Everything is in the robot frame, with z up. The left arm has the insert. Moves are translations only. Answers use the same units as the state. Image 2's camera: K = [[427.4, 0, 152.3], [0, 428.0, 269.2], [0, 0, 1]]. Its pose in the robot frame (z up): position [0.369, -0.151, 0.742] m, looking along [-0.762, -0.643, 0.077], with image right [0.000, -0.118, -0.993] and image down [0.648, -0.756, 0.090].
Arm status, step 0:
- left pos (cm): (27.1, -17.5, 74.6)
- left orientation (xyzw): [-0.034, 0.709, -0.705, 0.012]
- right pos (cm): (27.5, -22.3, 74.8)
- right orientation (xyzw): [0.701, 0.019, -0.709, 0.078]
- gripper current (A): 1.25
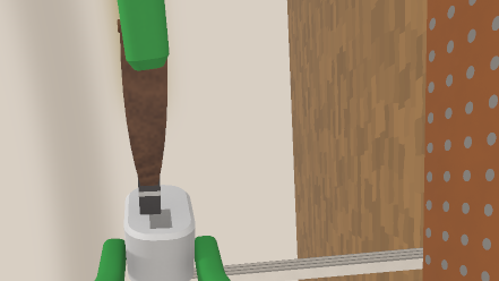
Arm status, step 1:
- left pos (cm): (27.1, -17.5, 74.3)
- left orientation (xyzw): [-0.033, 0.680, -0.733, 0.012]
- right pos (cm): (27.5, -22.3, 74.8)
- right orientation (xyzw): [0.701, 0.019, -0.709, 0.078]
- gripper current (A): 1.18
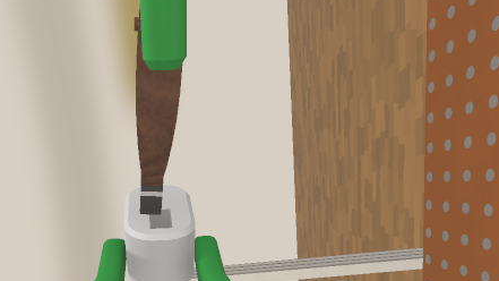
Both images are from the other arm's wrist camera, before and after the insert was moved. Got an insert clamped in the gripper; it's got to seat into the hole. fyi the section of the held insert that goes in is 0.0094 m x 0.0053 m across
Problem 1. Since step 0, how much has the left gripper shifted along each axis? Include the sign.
(0.0, 0.0, -0.3)
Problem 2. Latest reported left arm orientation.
[-0.033, 0.680, -0.733, 0.012]
